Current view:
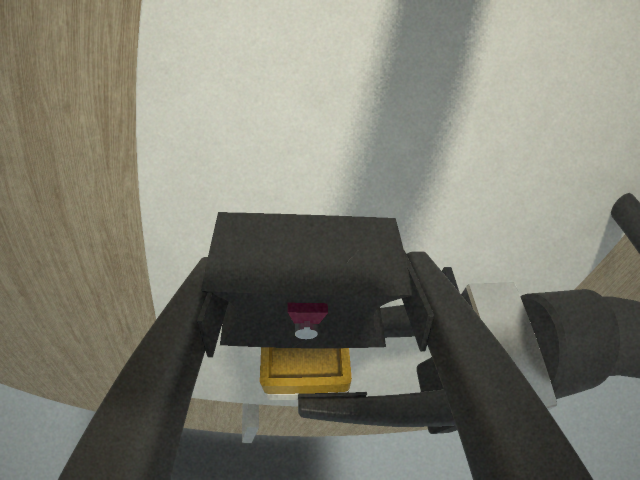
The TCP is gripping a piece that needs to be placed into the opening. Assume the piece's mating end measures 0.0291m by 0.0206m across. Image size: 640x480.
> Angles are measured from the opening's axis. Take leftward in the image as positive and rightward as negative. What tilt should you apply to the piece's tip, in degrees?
-5.0°
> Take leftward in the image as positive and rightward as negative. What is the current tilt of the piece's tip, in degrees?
5.0°
